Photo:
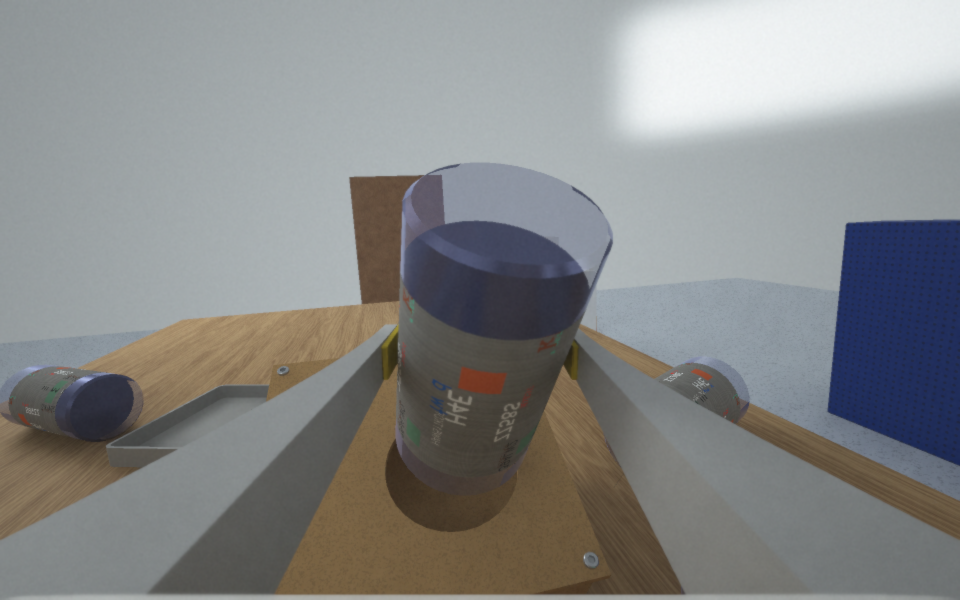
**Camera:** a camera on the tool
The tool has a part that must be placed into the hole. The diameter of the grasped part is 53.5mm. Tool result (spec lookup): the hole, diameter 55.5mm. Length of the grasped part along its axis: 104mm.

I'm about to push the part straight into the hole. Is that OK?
Not yet. Swing the part's back end 5° left and 3° to the far side, pivoting on its leading end. Shift the part 3.3 mm left and 5.0 mm to the near side. Then guide it straight in.
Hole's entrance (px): x=452, y=463
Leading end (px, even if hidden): x=462, y=432
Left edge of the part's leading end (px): x=401, y=426
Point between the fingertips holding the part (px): x=480, y=337
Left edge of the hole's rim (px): x=386, y=460
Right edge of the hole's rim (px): x=517, y=465
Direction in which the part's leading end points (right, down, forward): [-0.14, 0.75, 0.65]
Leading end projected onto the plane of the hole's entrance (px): x=460, y=452
